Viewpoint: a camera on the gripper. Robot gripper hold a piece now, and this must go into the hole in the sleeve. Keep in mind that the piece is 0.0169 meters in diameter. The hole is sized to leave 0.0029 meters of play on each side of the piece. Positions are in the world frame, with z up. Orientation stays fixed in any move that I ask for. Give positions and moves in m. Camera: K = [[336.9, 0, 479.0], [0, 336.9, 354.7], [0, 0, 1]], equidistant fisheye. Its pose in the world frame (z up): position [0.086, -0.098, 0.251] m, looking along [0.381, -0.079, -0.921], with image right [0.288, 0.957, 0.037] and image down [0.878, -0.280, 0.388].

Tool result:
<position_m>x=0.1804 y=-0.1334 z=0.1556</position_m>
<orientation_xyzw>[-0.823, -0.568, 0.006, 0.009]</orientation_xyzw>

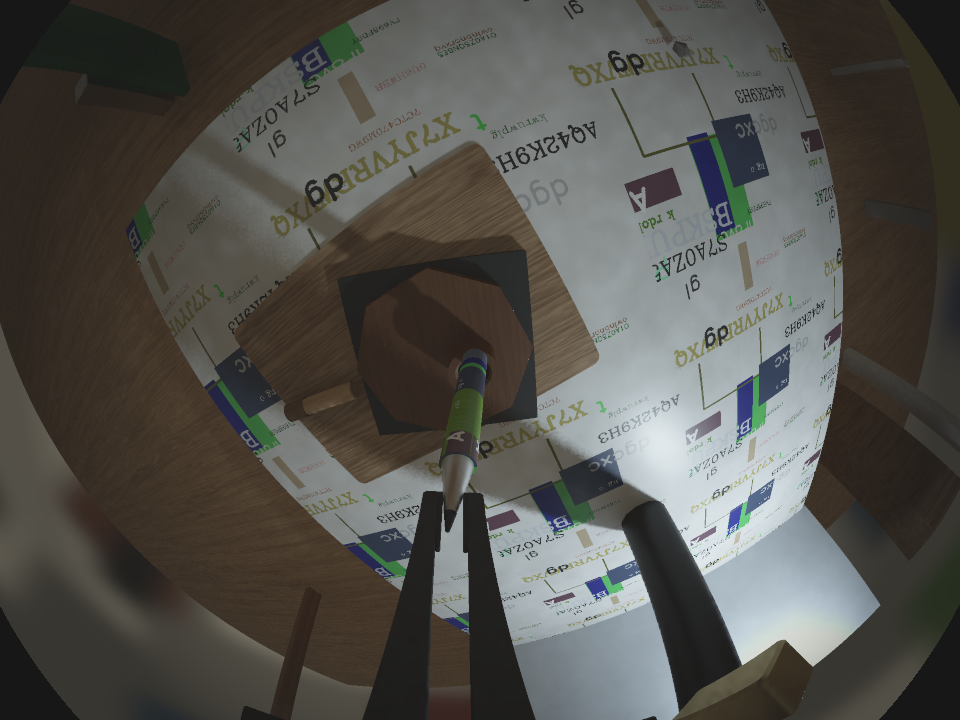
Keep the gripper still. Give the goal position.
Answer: x=0.1804 y=-0.1334 z=0.1556
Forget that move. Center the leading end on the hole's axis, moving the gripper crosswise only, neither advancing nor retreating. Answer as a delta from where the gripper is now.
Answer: x=0.0120 y=-0.0047 z=0.0000
